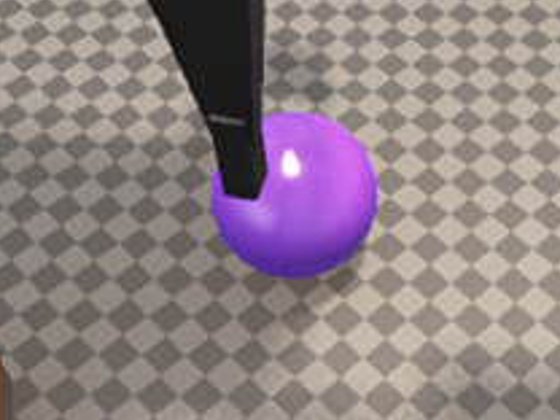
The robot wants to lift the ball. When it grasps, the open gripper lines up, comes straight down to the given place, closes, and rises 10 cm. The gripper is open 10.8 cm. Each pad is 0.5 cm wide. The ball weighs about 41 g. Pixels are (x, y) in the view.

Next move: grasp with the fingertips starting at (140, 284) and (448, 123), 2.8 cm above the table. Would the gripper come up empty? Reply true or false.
false
